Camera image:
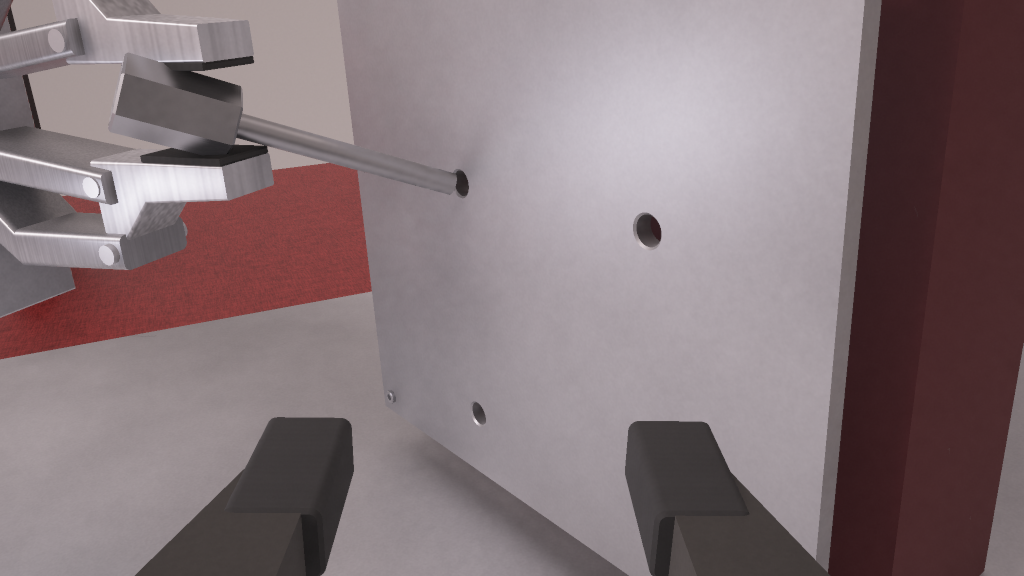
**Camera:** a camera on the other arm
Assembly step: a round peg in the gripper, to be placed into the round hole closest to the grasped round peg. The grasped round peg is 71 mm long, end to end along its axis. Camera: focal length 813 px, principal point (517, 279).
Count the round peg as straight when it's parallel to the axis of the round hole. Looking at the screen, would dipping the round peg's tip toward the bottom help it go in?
No
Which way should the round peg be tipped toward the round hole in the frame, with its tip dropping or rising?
rising
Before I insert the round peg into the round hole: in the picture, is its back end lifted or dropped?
Lifted
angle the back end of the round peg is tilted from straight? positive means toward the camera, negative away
-6°
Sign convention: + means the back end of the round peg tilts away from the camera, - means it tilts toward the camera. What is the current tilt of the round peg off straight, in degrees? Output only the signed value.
+6
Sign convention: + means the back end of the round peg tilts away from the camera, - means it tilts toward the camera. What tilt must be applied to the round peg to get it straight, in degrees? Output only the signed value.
-6
